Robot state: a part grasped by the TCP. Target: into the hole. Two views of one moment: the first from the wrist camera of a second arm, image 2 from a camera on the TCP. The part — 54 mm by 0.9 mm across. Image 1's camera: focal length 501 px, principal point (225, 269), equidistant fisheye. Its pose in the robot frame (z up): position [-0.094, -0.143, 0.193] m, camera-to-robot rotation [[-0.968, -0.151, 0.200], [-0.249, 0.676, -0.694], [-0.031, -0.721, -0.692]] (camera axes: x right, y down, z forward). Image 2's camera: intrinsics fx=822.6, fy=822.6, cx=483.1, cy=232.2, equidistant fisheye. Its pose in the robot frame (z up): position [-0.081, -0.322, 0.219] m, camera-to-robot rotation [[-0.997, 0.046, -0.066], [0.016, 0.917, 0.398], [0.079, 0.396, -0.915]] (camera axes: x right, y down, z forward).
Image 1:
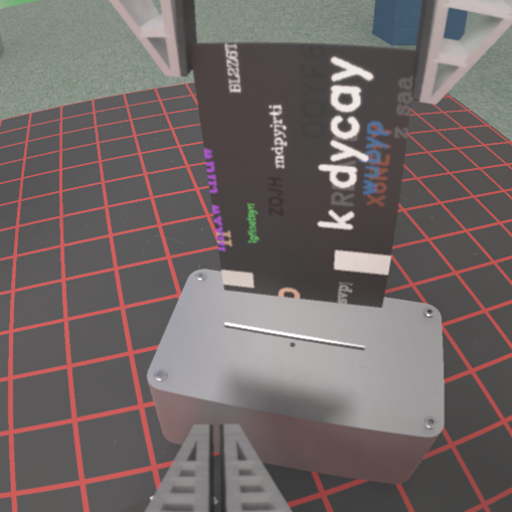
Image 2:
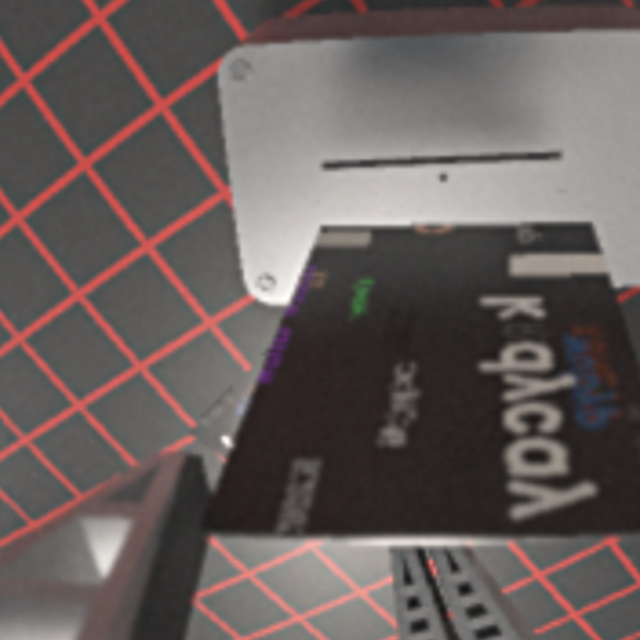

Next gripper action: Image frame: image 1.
Swing the part's back end 4° to the right, pivoting on its tip. Move the part 0.0013 m to the left and 0.0047 m further from the camera. Then push it straight in.
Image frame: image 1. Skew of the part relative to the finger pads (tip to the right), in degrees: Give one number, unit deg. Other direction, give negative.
4
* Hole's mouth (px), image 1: (294, 337)
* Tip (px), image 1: (302, 298)
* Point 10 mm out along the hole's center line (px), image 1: (296, 320)
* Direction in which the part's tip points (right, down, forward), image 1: [0.10, 0.73, 0.68]
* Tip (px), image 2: (456, 225)
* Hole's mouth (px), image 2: (442, 160)
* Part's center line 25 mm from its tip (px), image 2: (453, 283)
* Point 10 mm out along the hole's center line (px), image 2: (444, 175)
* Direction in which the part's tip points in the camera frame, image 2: [-0.01, -0.40, 0.92]
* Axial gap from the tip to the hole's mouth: 0.0268 m
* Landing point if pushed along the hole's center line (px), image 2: (450, 179)
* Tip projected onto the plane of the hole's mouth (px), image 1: (296, 347)
